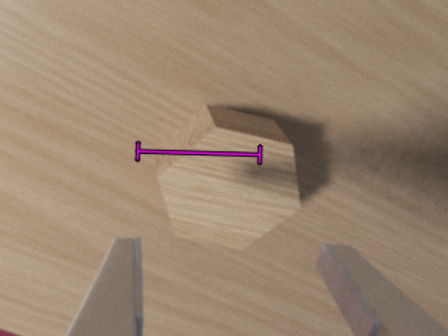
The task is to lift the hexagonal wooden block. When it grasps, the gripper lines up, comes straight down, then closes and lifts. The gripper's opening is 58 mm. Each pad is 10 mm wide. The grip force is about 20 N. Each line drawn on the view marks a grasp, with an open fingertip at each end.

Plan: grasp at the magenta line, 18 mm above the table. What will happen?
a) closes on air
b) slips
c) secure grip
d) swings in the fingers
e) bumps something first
e
